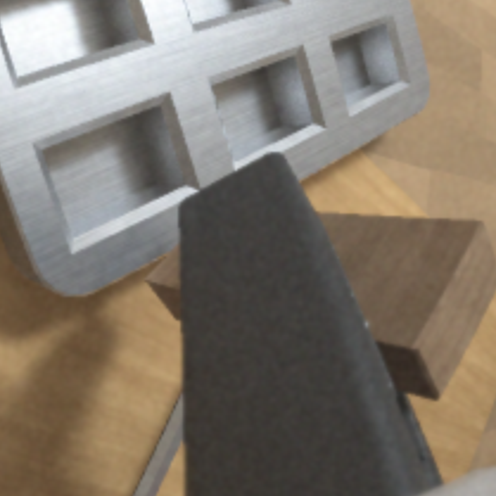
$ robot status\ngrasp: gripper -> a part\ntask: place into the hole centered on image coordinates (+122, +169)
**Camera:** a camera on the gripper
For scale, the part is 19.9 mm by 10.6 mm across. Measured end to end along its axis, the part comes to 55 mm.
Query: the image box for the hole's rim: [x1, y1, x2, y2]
[45, 103, 191, 240]
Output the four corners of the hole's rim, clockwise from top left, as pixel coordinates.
[45, 149], [165, 103], [191, 186], [77, 240]
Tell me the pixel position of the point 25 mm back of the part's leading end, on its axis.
[291, 280]
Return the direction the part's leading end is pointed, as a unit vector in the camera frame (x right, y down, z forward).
[-0.56, 0.03, 0.83]
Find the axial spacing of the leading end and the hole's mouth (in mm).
11.5
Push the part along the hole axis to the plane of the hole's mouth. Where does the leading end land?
[161, 253]
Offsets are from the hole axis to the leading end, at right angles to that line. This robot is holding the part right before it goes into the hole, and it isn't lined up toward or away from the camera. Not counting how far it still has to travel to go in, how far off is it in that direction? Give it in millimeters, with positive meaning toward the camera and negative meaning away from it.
-11.2 mm
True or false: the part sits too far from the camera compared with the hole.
True
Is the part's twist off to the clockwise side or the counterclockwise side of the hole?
counterclockwise
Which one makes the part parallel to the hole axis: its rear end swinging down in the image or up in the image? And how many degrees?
0.6° down
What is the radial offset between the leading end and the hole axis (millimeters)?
19.1
